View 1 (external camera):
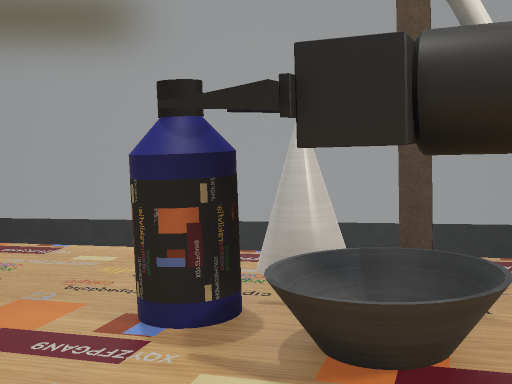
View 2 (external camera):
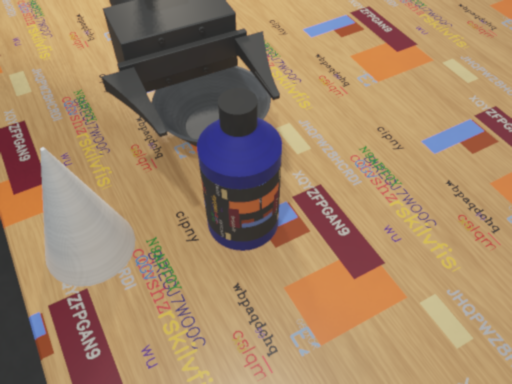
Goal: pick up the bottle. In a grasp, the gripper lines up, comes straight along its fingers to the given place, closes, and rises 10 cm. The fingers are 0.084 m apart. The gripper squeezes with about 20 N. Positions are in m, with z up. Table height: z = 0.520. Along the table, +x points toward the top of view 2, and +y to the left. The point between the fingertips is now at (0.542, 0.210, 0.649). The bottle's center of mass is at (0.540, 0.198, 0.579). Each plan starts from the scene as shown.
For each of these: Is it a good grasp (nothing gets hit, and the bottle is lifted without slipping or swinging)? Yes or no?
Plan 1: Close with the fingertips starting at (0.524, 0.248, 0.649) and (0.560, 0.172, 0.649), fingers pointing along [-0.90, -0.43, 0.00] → No
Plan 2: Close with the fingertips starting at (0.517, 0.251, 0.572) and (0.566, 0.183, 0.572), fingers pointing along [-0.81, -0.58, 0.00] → No
